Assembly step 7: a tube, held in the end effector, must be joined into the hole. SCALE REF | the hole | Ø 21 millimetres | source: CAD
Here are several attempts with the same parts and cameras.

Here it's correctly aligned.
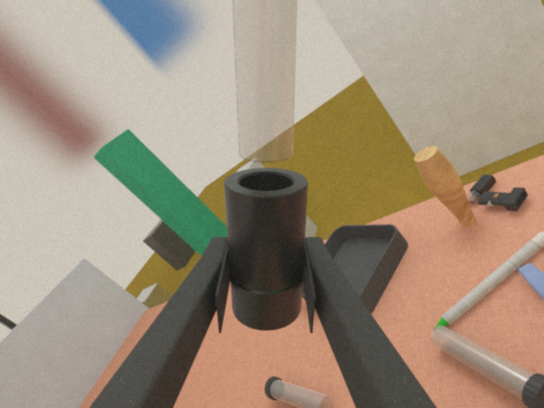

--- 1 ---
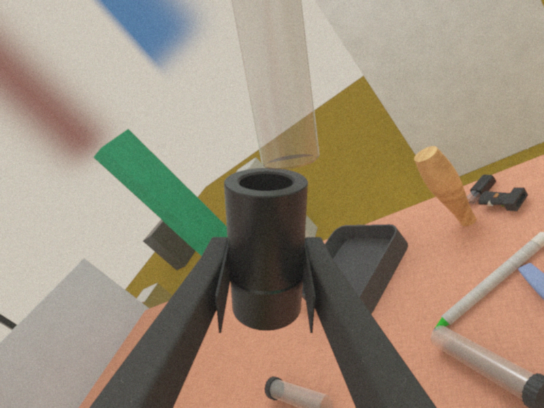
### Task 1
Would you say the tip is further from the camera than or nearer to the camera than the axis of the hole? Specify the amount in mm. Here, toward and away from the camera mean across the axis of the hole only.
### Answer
nearer, 8.5 mm
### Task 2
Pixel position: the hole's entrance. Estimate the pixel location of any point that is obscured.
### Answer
(266, 180)

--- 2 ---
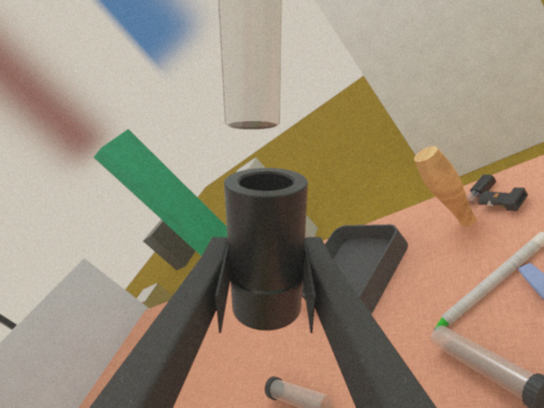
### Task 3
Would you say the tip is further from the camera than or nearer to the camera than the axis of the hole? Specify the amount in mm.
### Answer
further, 2.0 mm
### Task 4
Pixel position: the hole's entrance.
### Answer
(266, 180)

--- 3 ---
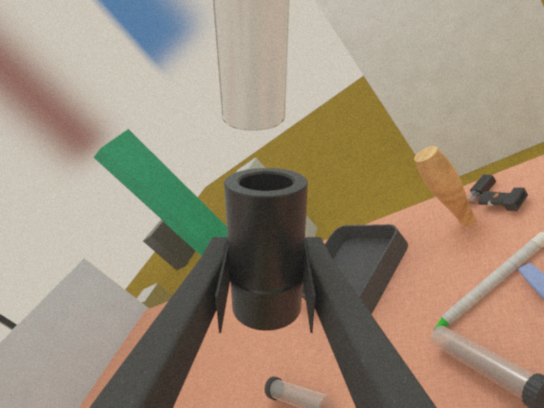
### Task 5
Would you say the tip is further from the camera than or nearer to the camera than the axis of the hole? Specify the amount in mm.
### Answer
nearer, 11.5 mm
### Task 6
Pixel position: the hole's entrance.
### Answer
(266, 180)

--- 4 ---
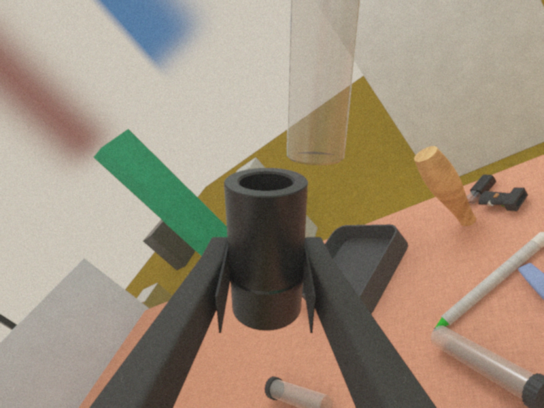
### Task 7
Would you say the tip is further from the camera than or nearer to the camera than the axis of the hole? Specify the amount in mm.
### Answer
nearer, 5.2 mm
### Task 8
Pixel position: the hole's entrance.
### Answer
(266, 180)

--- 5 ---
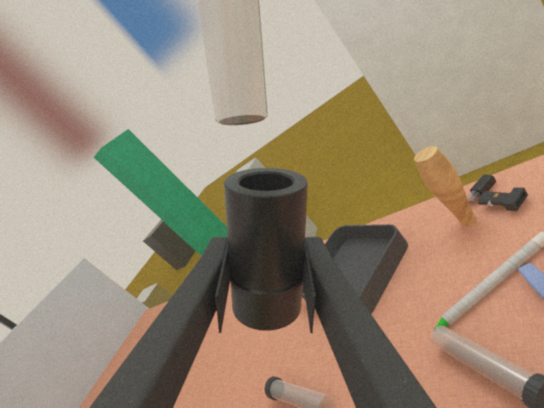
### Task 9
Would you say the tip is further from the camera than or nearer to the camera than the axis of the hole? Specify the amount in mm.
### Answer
further, 9.3 mm
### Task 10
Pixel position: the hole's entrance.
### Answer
(266, 180)
